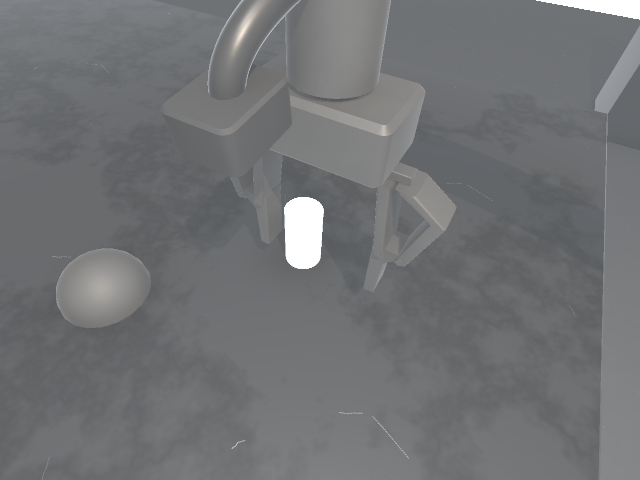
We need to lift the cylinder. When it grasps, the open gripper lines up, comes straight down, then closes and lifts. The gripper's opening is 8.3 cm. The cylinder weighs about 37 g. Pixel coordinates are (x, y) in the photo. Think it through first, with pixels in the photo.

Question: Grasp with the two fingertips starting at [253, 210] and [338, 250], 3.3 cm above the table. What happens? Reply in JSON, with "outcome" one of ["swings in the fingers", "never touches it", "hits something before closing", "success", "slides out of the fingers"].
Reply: Way in: clear.
The fingers overlap it by 2.2 cm from their tips.
Width at the pads: 3.1 cm
Once gripped, the pads press on it head-on.
Weight: about 37 g
Center of mass: [303, 234], 0.5 cm horizontally from the middle of where it's gripped
The pads can hold that.
Answer: {"outcome": "success"}
